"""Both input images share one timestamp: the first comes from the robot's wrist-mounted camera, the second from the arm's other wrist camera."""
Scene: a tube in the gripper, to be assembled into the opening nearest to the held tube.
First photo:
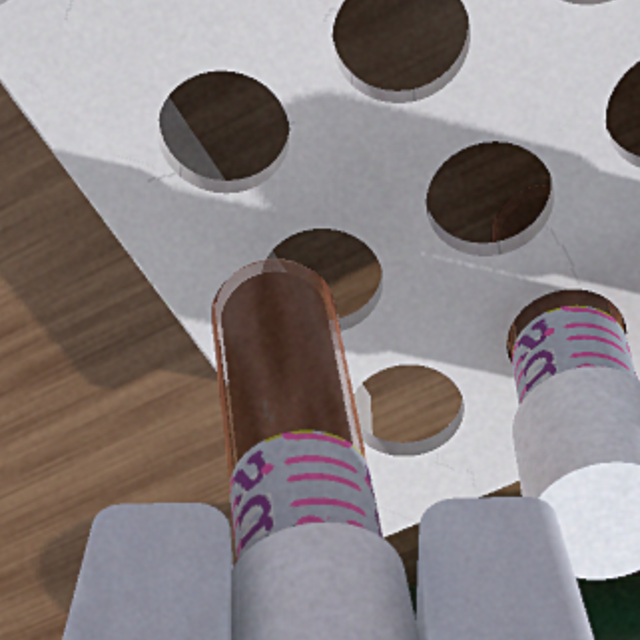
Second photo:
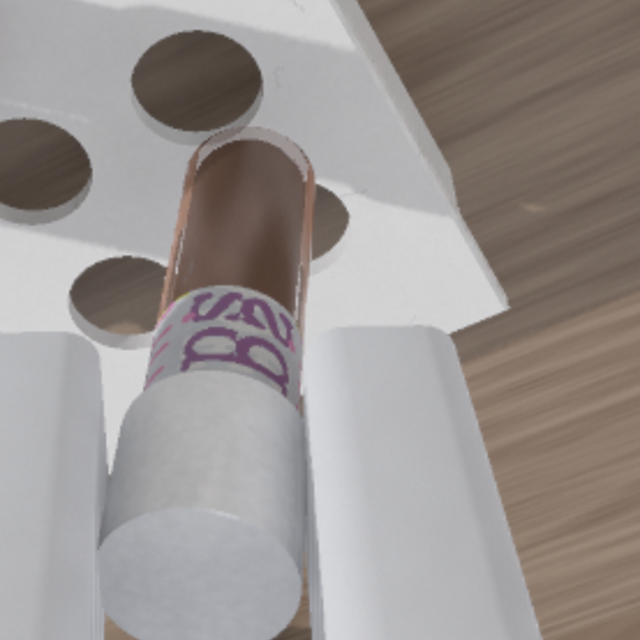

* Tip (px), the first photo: (272, 306)
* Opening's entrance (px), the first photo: (321, 282)
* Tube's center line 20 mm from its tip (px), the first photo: (295, 457)
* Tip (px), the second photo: (251, 177)
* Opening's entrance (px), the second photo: (196, 89)
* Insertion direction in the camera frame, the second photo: [-0.01, -0.68, 0.73]
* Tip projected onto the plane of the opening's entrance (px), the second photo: (247, 120)
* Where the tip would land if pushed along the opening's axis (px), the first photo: (273, 253)
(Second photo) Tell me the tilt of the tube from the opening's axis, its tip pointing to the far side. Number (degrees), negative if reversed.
3
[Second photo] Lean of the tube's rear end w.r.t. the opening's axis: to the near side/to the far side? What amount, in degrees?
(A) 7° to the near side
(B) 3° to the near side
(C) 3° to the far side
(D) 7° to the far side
B
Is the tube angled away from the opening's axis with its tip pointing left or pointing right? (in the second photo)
Right
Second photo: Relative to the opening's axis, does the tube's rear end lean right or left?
Left
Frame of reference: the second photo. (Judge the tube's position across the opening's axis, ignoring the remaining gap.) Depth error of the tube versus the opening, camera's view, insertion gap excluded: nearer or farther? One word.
farther
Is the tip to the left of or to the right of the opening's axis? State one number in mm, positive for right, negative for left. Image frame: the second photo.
4
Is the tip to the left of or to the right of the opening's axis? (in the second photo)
Right
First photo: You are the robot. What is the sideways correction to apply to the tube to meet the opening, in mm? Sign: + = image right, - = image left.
+4 mm
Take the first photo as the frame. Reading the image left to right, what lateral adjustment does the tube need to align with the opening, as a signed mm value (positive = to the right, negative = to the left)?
+4 mm
